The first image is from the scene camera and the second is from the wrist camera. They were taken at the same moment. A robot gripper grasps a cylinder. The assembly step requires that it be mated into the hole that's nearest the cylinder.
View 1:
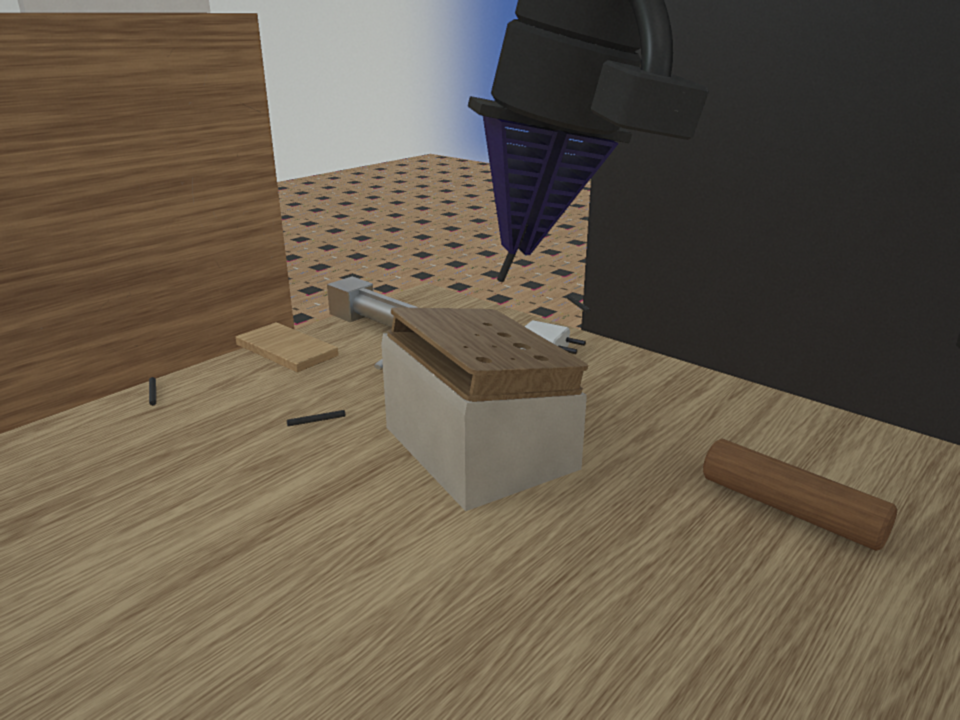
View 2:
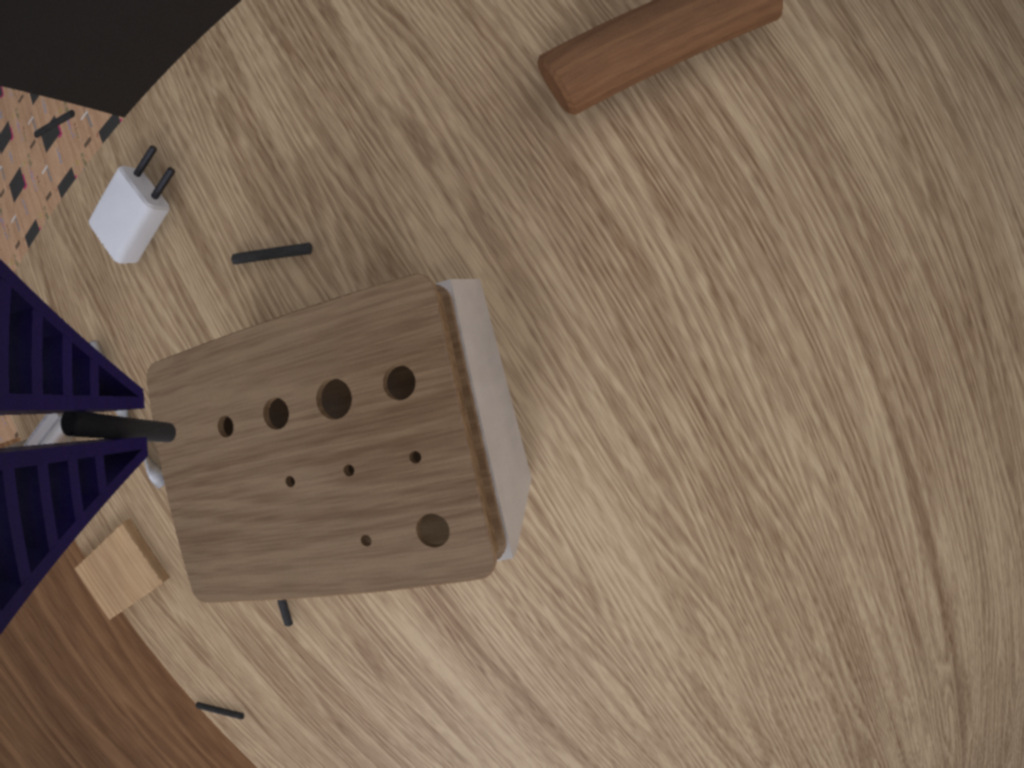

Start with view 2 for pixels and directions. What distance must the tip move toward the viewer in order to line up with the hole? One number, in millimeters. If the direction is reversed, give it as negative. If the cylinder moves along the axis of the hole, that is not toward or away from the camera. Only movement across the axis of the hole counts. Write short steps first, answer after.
View 2: tip at (168, 432), hole at (225, 426)
View 1: tip at (500, 280), hole at (487, 324)
Let g be the gap along the axis, d the offset away from view 2's camera, and s the offset downward in view 2
s ≈ 0.2 mm
In view 2 it looks 15.2 mm out along the axis: 0.64 g + 0.77 d = 15.2
In view 1 it looks 28.1 mm out along the axis: 0.96 g + 0.24 d - 0.13 s = 28.1
Solving: g = 30.8 mm, d = -5.8 mm
Final answer: -5.8
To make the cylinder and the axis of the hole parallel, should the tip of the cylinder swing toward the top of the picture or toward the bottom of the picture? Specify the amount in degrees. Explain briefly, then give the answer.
Tip at (168, 432)
30 mm back along its center line: (98, 425)
If it were straight, that would be at (76, 440)
The difference has a component of 12.7 px toward the top of the picture
At about 4.91 px/mm, that's 12.7 / 4.91 = 2.6 mm
Its back end leans asin(2.6 / 30) = 5° that way, so its tip points toward the bottom of the picture
Final answer: Up, 5°
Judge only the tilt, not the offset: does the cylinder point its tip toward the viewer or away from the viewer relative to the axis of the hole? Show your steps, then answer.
If it were straight, the cylinder would be seen about 46° from end-on
It's seen about 31° from end-on
Its back end leans 46 - 31 = 15° toward the viewer, so its tip points away from the viewer
Final answer: Away
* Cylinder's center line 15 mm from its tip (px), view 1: (509, 259)
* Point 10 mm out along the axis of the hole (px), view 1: (490, 309)
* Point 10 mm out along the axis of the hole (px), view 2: (204, 428)
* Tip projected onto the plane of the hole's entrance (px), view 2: (239, 426)
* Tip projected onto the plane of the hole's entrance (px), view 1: (491, 327)
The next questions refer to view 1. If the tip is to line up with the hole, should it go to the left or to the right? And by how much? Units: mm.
Left, 2.6 mm
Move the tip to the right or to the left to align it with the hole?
Left
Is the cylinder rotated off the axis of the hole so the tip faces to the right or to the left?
Left
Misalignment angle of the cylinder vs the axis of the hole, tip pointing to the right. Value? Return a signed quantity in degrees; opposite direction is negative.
-11
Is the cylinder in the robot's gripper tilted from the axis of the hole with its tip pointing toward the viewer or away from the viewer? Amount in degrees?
Away, 11°
